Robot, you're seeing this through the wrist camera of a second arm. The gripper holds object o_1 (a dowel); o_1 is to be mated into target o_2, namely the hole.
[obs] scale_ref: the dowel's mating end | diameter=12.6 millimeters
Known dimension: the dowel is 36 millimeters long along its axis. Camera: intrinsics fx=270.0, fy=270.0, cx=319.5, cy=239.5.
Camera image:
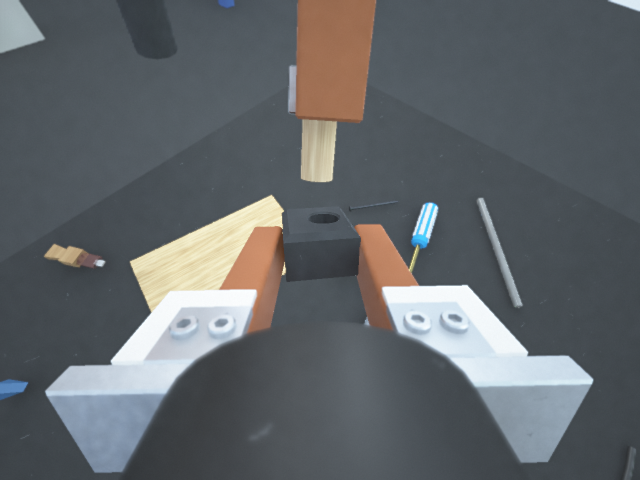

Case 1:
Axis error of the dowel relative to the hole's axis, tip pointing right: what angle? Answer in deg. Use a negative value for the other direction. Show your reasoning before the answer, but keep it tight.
Tip at (316,178)
20 mm back along its center line: (319,124)
If it were straight, that would be at (315,124)
The difference has a component of 3.8 px right
At about 2.7 px/mm, that's 3.8 / 2.7 = 1.4 mm
Its back end leans asin(1.4 / 20) = 4° that way, so its tip points left
=> -4
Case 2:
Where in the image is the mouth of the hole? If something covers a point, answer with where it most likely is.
(323,217)
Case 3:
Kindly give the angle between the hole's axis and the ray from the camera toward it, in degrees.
69°
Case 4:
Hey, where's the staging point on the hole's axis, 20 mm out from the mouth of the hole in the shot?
(323,170)
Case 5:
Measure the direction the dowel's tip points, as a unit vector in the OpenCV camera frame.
[-0.06, 0.91, 0.41]
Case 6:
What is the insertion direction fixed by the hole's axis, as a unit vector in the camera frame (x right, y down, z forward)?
[0.01, 0.90, 0.43]
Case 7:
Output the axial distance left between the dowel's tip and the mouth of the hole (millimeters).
16.8 mm
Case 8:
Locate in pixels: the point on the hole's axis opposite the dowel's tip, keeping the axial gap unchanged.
(323,178)
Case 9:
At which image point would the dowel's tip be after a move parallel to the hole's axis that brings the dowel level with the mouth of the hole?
(317,217)
